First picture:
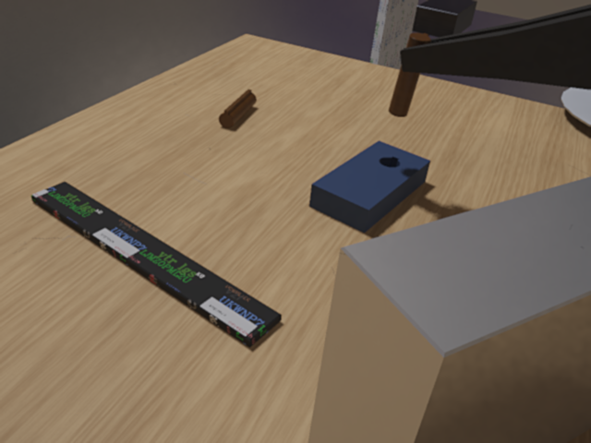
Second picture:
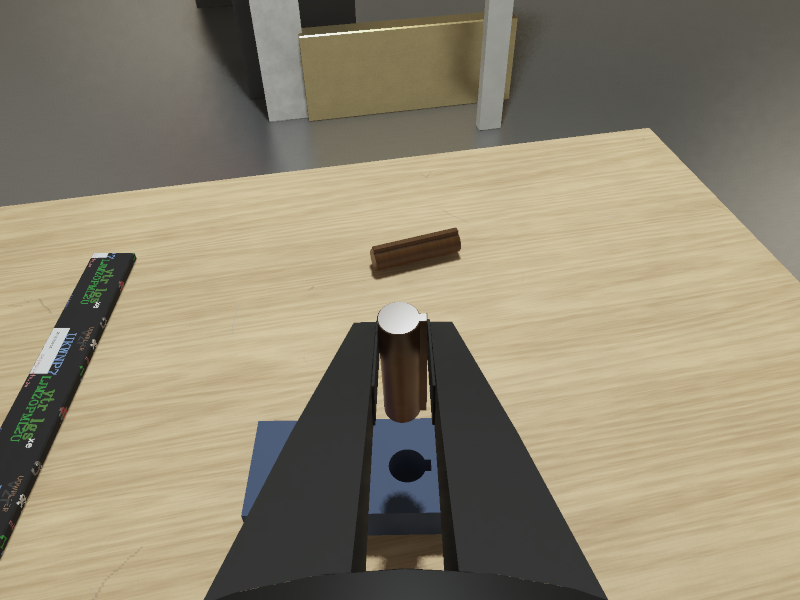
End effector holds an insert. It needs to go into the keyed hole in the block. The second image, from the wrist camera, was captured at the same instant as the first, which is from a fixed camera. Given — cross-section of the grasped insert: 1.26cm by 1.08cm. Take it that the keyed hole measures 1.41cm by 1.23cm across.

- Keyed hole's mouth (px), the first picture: [389, 162]
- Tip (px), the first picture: [397, 112]
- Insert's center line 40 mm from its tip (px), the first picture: [418, 41]
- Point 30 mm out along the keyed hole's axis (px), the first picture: [399, 114]
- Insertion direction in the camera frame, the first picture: [-0.08, 0.82, 0.57]
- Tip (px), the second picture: [402, 407]
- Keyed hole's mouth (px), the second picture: [407, 465]
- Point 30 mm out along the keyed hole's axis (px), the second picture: [406, 411]
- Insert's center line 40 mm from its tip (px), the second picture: [398, 324]
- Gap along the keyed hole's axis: 0.031 m
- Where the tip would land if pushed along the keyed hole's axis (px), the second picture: [403, 463]
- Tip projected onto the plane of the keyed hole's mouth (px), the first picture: [387, 162]
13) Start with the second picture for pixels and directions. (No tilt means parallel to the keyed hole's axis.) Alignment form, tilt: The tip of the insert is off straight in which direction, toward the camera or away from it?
The tip is off straight by 5° away from the camera.
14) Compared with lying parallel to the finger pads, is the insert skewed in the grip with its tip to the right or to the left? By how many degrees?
Right, 1°
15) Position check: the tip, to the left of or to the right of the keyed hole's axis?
Left
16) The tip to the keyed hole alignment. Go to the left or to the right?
Right
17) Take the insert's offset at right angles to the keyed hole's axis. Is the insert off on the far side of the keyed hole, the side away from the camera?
Yes
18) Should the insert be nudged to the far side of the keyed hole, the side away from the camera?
No
